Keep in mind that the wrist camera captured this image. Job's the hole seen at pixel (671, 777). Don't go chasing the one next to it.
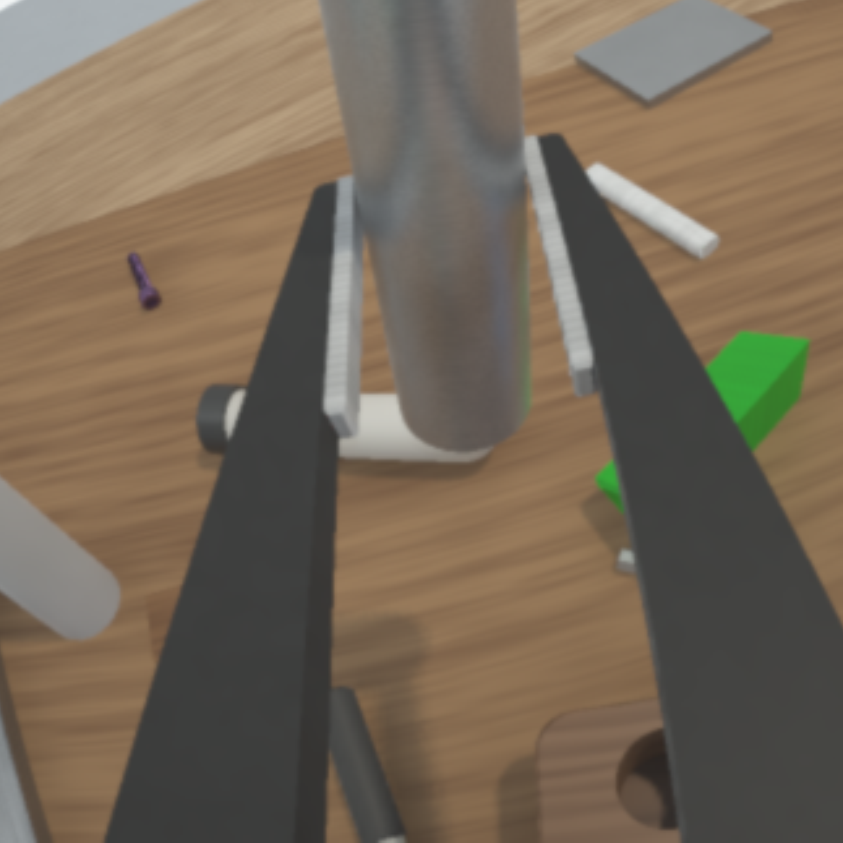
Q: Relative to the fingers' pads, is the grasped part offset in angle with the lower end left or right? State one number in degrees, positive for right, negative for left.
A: -7
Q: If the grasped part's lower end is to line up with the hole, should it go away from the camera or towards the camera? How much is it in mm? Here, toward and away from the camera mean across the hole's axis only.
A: 58.2 mm towards
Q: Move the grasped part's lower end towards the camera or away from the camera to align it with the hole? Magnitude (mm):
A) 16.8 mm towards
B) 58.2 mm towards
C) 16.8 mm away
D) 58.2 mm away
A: B
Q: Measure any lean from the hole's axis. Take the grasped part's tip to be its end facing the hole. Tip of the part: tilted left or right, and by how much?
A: Left by 8°
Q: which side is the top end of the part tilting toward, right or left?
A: right
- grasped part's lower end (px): (465, 397)
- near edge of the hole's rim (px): (682, 827)
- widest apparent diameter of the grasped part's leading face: 132 px
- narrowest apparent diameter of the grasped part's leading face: 103 px
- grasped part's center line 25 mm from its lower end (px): (454, 294)
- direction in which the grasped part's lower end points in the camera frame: [0.14, 0.77, 0.62]
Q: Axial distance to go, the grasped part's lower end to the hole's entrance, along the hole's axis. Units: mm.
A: Can't tell exactly when looking along the axis: probably 63 to 83 mm. A look from the side would help.
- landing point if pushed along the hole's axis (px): (523, 566)
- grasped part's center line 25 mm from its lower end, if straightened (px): (431, 300)
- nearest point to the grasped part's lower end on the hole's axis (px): (685, 694)
